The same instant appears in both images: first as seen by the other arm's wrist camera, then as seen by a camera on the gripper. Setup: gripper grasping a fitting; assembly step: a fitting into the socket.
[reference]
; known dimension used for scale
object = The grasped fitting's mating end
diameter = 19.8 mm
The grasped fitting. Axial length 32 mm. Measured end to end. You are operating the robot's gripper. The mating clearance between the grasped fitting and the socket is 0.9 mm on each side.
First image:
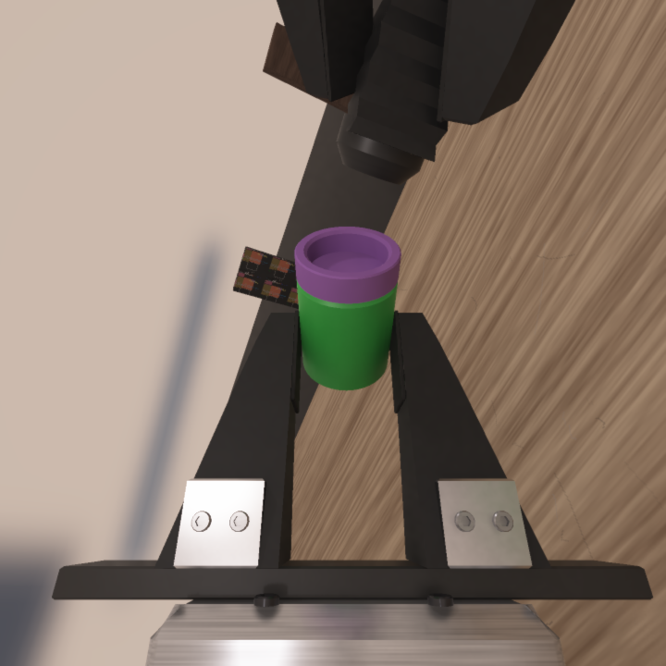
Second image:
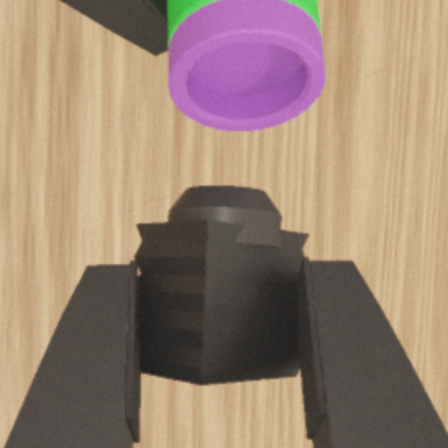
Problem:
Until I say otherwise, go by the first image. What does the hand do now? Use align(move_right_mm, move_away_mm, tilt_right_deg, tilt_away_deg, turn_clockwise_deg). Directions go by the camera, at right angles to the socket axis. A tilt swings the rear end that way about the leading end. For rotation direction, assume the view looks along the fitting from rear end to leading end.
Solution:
align(-5.2, 0.6, -17, -14, 0)
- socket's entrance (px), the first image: (347, 249)
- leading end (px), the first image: (372, 174)
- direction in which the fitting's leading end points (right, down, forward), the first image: [-0.30, 0.84, 0.45]
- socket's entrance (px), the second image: (246, 87)
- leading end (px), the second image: (225, 191)
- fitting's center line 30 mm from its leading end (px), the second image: (218, 363)
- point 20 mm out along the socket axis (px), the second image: (251, 184)
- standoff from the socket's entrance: 19 mm
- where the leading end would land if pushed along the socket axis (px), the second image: (222, 98)
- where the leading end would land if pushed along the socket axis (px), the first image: (367, 250)
